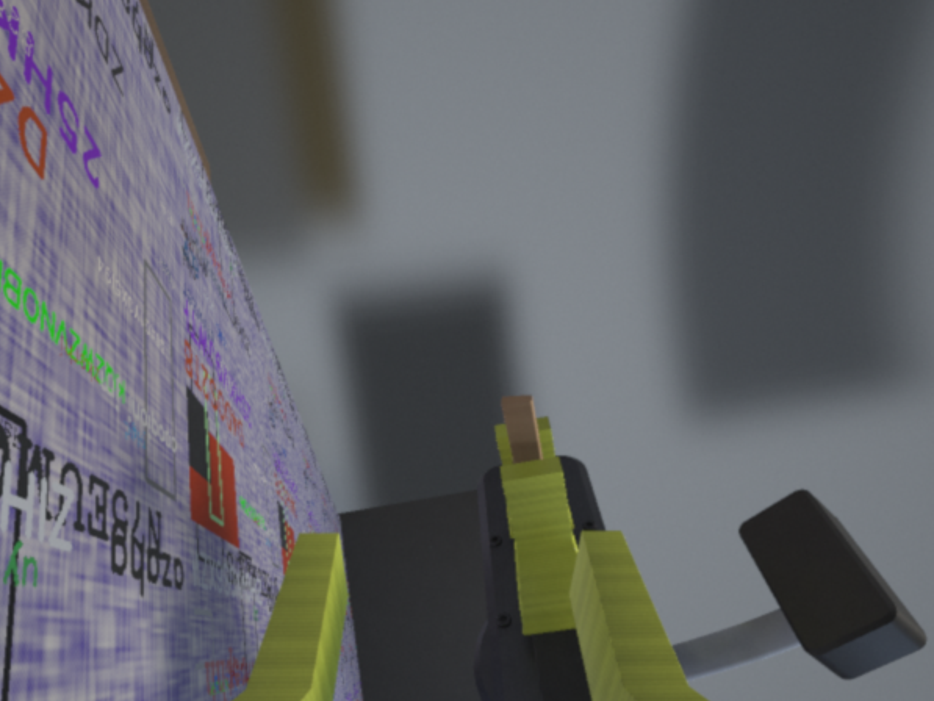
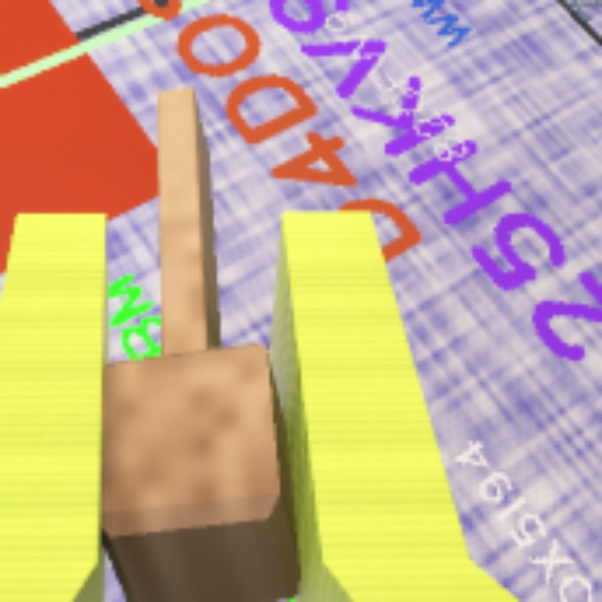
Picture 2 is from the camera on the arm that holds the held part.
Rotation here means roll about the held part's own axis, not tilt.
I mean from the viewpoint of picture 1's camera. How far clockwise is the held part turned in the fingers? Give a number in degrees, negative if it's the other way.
+11

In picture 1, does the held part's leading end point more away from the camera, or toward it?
Toward
